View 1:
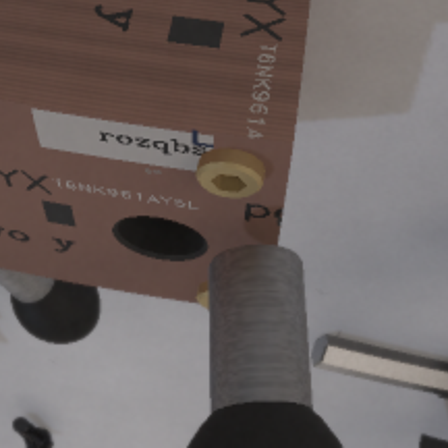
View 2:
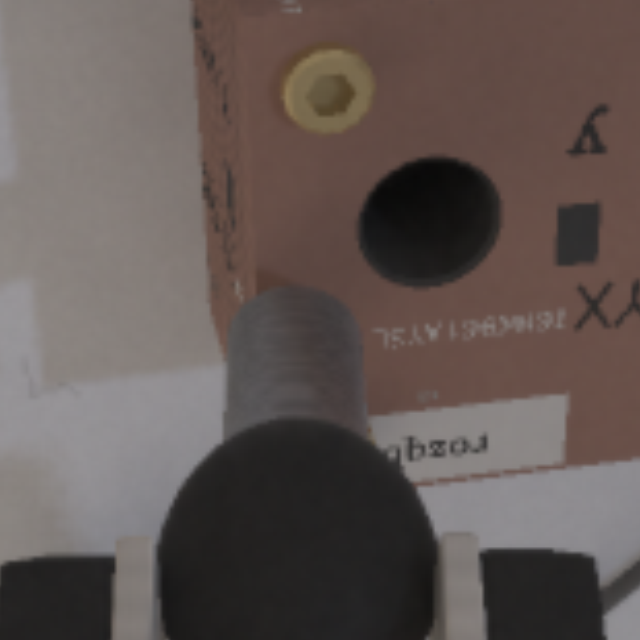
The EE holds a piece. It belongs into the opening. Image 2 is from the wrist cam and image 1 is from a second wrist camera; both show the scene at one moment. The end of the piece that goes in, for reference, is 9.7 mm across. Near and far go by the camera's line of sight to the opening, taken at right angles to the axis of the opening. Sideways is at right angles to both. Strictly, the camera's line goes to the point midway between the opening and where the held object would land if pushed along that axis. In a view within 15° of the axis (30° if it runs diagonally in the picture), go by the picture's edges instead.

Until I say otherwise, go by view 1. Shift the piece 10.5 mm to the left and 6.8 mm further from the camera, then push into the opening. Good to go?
Not yet. Swing the piece's rear end 10 degrees to the left, pivoting on its tip. Then make that move, and push it straight in.
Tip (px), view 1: [255, 263]
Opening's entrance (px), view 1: [160, 239]
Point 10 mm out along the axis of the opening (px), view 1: [142, 319]
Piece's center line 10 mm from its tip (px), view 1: [259, 352]
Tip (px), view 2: [294, 340]
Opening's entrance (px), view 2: [430, 223]
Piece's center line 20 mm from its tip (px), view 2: [296, 513]
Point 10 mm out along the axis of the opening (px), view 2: [465, 293]
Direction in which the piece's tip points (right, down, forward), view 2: [0.04, -0.64, 0.77]
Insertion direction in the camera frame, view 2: [-0.13, -0.63, 0.77]
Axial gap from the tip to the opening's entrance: 4.1 mm
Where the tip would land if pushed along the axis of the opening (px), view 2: [284, 310]
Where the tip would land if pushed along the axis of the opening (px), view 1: [260, 229]

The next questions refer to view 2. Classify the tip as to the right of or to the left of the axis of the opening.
Left
